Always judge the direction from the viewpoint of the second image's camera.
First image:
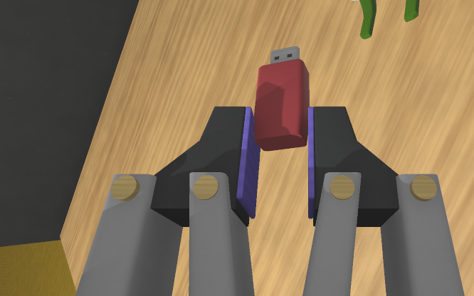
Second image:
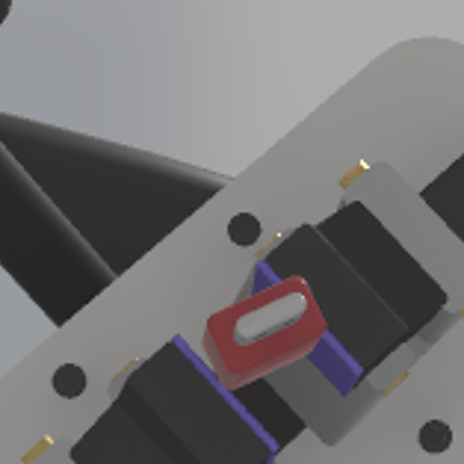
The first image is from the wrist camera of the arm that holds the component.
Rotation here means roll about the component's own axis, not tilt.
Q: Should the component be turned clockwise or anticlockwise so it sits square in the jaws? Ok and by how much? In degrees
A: Anticlockwise, 16°

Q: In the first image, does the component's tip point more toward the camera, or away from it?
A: Away

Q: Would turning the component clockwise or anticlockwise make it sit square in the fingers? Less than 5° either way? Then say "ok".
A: Anticlockwise
